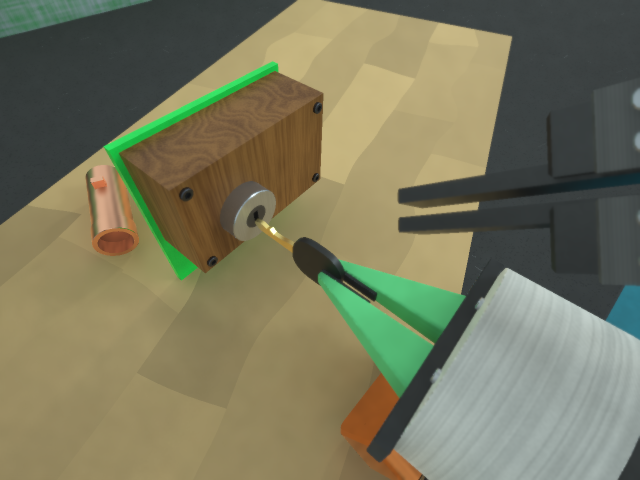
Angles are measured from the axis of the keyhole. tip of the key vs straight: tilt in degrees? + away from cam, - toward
-6°
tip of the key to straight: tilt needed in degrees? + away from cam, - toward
+6°
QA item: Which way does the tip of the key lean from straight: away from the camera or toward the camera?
The tip leans 6° toward the camera.
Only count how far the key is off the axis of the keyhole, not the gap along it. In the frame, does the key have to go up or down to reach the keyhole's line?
It has to go up in the frame.
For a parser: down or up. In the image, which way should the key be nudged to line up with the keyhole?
up
